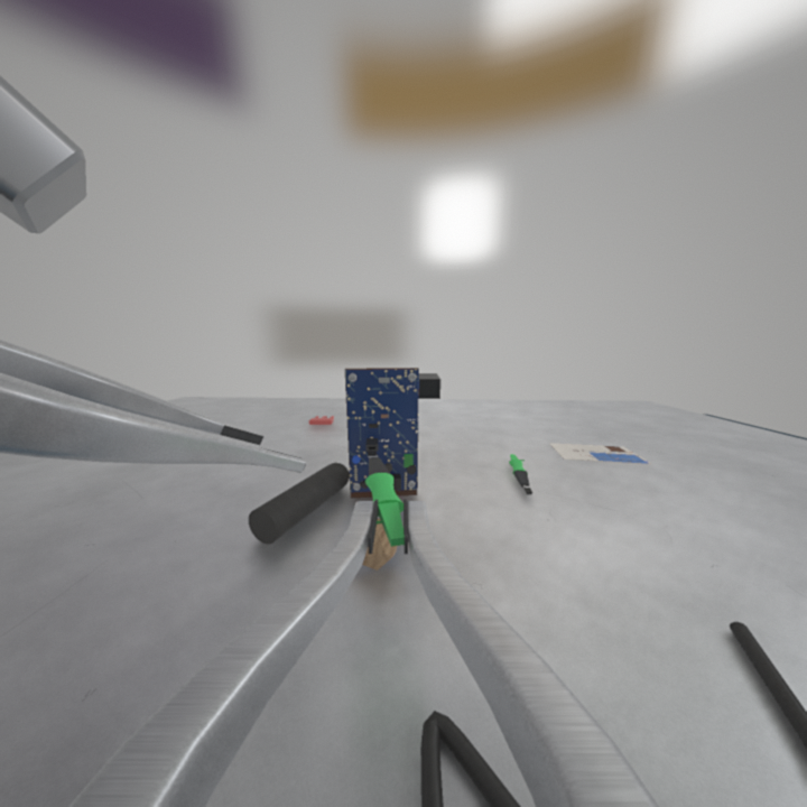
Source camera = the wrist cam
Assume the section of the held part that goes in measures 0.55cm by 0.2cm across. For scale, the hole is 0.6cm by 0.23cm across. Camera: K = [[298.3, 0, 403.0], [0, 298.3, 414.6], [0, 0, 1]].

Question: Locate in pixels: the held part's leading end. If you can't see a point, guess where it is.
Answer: (371, 452)

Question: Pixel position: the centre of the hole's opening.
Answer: (372, 448)

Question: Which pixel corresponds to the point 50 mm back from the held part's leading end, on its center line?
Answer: (382, 489)

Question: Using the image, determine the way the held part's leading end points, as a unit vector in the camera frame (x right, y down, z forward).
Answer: [-0.20, -0.23, 0.95]

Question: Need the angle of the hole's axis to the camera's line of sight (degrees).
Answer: 20 deg

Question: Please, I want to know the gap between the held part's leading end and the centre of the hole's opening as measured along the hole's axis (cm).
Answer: 3.0 cm

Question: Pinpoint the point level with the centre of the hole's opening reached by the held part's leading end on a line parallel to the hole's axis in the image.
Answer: (371, 437)

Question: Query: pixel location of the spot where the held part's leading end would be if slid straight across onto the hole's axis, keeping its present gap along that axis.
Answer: (371, 464)

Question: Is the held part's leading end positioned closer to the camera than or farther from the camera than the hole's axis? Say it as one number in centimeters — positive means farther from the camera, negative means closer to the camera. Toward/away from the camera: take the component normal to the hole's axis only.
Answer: -0.8

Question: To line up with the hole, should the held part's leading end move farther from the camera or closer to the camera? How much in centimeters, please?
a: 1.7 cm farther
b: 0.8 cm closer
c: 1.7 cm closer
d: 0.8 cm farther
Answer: d

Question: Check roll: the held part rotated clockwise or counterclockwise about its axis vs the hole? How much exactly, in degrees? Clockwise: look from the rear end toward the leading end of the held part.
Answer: Can't tell exactly from this view: probably between 24 deg clockwise and 13 deg counterclockwise. A closer look or another angle would help.
